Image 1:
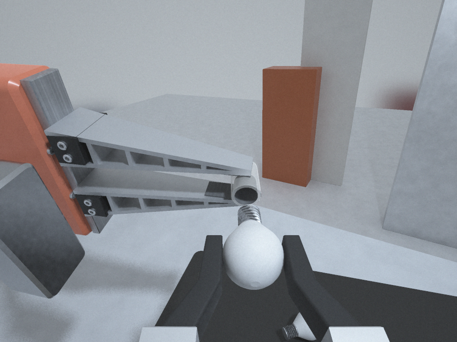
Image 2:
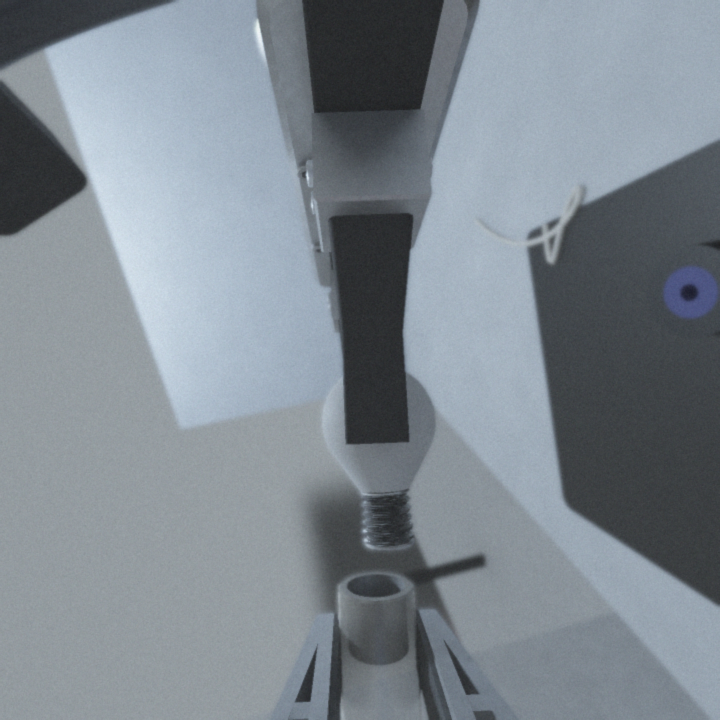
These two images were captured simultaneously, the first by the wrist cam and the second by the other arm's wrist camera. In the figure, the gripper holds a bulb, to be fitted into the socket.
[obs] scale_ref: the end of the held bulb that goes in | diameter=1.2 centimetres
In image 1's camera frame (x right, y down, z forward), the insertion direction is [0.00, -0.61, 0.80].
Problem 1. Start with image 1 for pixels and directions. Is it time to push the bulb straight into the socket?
No. Tilt the bulb's tail end 2 degrees farther from the camera, pivoting on its leading end. Shift the bulb 0.7 mm left and 3.8 mm closer to the camera. Then guide it straight in.
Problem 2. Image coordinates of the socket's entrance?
(246, 196)
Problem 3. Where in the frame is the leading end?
(248, 211)
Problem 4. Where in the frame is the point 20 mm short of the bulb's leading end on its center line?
(251, 241)
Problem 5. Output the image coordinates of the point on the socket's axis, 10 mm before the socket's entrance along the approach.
(247, 209)
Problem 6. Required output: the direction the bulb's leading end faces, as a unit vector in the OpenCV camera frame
[0.00, -0.57, 0.82]
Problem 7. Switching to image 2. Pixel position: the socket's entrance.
(375, 584)
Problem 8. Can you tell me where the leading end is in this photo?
(389, 543)
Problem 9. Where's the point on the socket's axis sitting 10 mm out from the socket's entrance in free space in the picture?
(373, 535)
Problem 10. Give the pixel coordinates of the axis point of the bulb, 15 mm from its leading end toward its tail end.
(383, 474)
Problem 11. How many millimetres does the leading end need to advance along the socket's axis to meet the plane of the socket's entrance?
8.0 mm
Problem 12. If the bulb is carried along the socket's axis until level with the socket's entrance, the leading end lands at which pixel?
(392, 582)
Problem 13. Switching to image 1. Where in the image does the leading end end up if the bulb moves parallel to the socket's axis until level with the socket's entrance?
(247, 201)
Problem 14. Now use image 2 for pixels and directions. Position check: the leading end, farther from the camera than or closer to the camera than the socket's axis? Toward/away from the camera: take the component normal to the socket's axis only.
Farther
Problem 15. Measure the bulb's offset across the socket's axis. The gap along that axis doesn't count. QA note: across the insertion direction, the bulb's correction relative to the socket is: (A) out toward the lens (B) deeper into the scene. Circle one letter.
A
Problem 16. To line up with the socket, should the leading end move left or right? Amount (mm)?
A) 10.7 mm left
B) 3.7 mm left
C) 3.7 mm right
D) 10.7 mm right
B
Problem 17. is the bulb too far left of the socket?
no
